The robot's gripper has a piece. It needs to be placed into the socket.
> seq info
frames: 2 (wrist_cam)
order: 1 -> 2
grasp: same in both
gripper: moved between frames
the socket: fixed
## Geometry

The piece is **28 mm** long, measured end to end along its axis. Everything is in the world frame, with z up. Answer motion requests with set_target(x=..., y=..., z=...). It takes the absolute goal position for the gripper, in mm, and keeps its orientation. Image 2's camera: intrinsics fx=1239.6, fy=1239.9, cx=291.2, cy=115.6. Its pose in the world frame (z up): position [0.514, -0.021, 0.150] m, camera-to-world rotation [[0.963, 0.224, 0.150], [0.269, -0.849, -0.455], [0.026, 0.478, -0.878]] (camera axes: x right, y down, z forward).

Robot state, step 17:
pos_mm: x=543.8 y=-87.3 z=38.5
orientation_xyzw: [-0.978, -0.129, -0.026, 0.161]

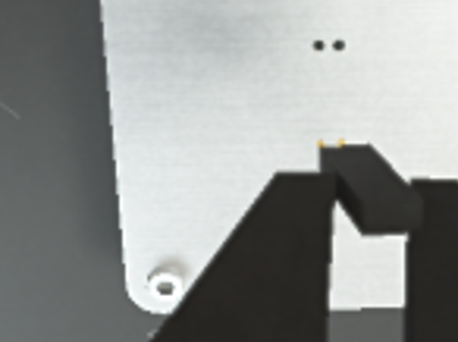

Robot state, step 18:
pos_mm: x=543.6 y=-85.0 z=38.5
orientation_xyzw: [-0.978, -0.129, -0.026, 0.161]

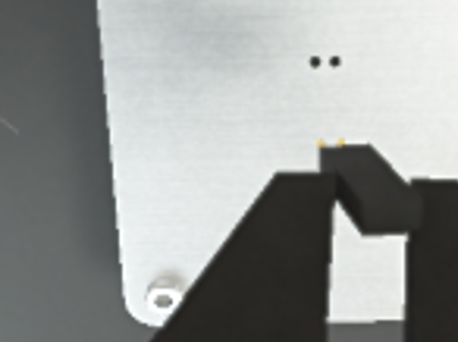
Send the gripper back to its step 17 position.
set_target(x=543.8, y=-87.3, z=38.5)
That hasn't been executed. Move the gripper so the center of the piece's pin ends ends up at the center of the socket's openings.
set_target(x=542.3, y=-80.6, z=26.0)
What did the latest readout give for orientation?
[-0.978, -0.129, -0.026, 0.161]
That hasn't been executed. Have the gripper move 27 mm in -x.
set_target(x=516.6, y=-85.0, z=38.5)
